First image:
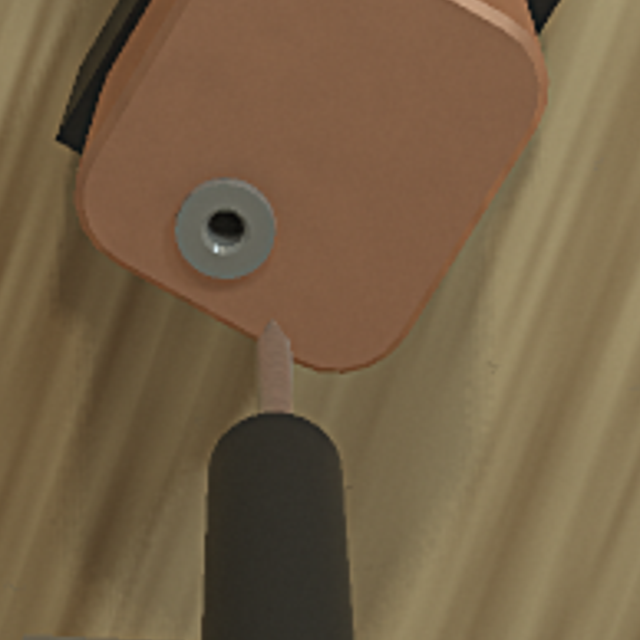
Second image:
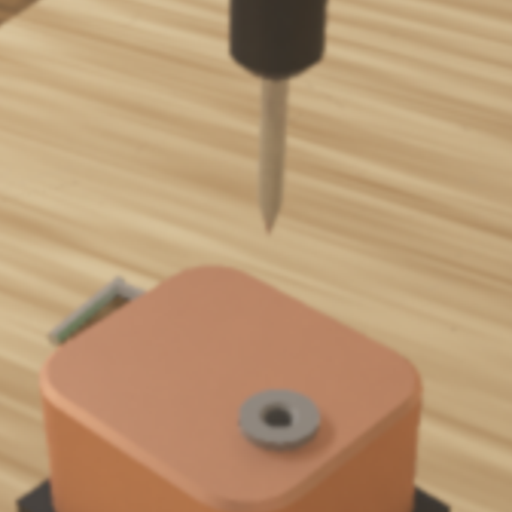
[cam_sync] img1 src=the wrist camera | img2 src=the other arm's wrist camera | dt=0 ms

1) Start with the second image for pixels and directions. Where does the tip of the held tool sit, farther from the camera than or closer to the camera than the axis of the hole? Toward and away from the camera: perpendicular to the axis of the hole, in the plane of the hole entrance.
Farther
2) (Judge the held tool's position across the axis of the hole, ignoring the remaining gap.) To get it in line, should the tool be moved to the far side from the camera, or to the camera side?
To the camera side, 6.8 mm.
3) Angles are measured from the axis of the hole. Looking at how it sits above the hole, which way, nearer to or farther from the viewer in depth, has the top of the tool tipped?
Away from the viewer
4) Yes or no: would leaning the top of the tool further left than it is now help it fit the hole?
yes
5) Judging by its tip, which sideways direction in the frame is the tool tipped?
Left
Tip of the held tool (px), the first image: x=272, y=321
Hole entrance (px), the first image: x=225, y=231
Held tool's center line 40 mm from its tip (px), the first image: x=276, y=560
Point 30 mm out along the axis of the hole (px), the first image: x=211, y=359
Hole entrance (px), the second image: x=278, y=415
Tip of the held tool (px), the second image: x=268, y=233
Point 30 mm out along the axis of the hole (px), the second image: x=280, y=246
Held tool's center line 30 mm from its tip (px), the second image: x=277, y=32
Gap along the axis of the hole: 27.4 mm
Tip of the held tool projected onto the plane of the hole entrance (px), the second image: x=268, y=385
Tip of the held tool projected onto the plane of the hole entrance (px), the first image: x=278, y=208
